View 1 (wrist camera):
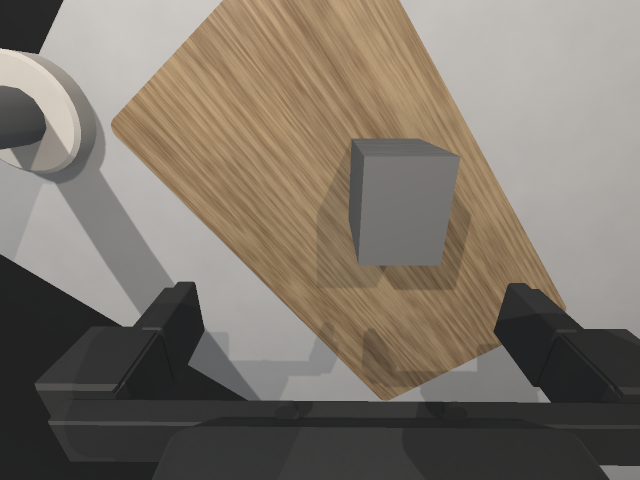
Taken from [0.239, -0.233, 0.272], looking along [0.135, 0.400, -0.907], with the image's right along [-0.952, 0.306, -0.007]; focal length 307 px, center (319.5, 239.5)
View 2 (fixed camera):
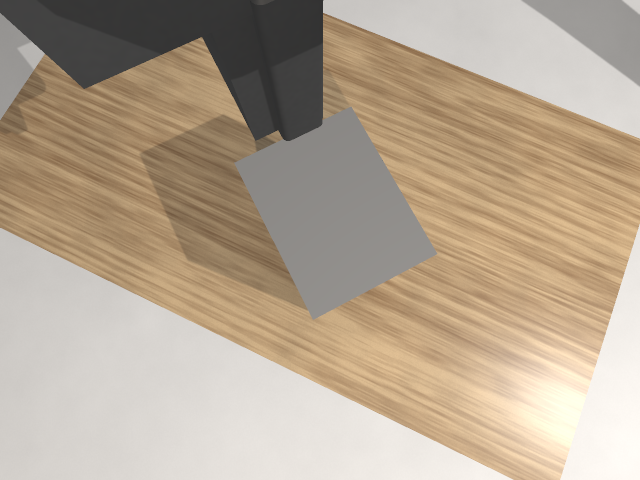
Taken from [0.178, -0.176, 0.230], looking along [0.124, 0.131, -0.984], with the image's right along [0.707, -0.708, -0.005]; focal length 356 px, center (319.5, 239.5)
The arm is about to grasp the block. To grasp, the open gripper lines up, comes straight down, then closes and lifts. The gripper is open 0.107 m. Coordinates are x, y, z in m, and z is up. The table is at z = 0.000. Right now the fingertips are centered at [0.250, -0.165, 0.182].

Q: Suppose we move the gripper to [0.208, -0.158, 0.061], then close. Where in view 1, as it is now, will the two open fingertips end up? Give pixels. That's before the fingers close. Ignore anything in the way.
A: [320, 193] and [472, 194]

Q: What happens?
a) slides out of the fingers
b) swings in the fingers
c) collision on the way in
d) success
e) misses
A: d

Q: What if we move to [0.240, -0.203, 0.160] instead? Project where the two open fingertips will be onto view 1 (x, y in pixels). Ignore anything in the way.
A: [200, 183] and [487, 184]

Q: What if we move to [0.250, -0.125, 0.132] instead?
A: [266, 306] and [457, 307]
